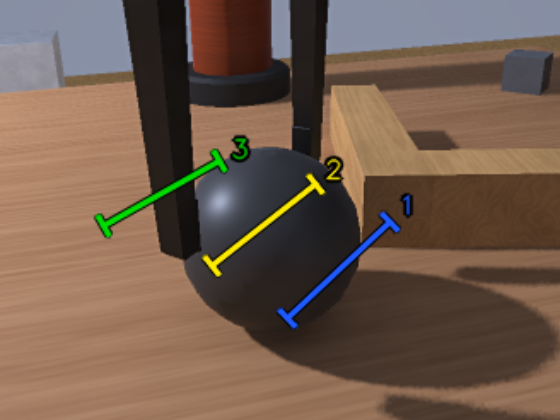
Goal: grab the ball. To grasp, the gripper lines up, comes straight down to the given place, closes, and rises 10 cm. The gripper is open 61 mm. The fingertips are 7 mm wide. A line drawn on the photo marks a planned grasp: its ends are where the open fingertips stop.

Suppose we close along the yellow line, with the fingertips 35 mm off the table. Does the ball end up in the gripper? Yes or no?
Yes
